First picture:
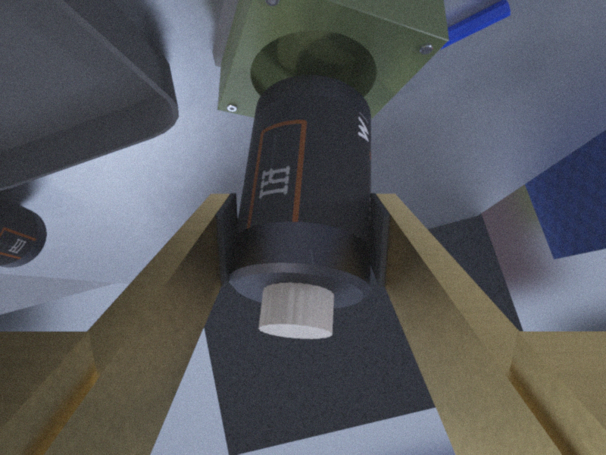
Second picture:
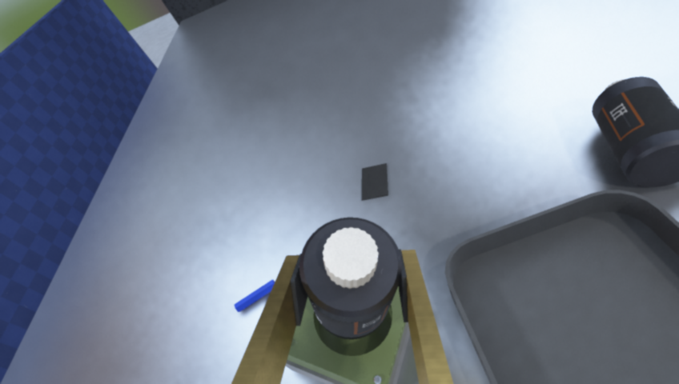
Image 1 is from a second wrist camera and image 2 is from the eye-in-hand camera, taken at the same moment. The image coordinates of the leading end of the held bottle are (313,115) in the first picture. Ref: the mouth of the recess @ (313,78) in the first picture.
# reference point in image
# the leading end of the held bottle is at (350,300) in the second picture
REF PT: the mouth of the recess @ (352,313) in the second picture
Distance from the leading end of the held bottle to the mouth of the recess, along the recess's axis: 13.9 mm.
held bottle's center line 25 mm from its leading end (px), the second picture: (350,289)
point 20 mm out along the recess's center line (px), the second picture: (350,302)
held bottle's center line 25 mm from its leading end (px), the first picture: (308,169)
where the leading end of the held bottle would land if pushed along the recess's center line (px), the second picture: (352,307)
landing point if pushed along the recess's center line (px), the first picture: (313,84)
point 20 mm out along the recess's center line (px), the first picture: (313,123)
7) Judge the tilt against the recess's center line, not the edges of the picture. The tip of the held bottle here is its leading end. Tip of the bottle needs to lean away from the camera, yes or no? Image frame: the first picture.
No
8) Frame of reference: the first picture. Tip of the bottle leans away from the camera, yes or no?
Yes
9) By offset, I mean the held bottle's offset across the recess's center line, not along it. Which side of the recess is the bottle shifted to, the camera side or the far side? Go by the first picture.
The far side, 3.7 mm.
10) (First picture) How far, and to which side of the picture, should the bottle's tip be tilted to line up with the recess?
4° to the left
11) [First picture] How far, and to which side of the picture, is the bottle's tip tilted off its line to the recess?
4° to the right
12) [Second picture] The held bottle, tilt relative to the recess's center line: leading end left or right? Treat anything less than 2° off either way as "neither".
left
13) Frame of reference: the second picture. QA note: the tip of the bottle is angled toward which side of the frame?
Left
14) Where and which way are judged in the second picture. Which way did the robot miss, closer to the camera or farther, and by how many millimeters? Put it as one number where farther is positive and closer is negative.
+3.6 mm
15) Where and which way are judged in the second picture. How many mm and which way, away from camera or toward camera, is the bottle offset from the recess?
3.6 mm away from the camera.
